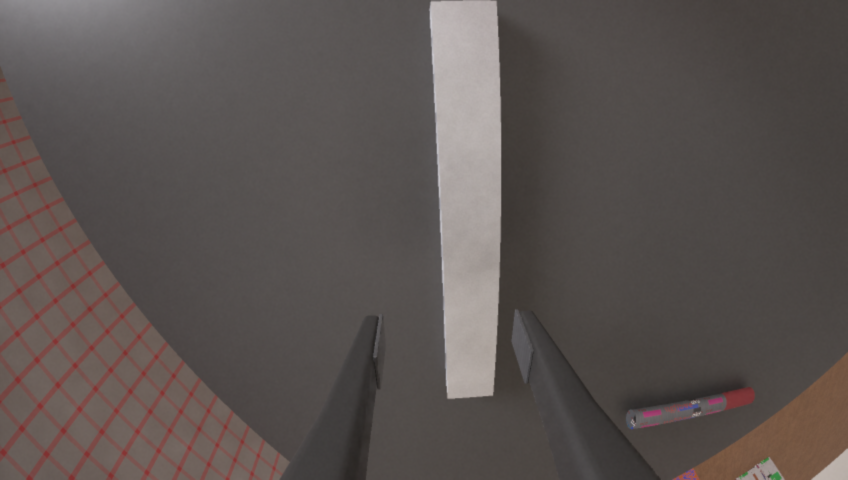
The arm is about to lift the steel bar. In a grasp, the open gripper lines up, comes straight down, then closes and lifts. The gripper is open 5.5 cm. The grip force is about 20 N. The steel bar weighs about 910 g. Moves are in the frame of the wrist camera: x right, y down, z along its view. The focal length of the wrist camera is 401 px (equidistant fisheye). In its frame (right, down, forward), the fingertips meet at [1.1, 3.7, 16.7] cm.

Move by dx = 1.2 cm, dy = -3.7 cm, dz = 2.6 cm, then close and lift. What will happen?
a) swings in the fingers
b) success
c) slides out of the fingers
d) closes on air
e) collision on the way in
b

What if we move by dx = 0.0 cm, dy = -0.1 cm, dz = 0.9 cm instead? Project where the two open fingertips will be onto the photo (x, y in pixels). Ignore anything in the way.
[386, 322] and [508, 318]

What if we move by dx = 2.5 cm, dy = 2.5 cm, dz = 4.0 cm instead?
[439, 358] and [539, 352]

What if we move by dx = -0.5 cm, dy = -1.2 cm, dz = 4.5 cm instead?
[382, 290] and [486, 287]

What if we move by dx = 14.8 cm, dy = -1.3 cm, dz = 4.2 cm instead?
[648, 282] and [715, 276]

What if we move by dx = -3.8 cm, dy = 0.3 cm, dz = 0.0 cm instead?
[298, 334] and [424, 334]

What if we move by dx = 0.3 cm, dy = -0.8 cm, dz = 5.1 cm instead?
[399, 295] and [499, 292]

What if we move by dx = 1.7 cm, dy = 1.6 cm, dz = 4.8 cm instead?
[424, 338] and [523, 334]

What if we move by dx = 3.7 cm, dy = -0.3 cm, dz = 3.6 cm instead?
[463, 309] and [565, 304]
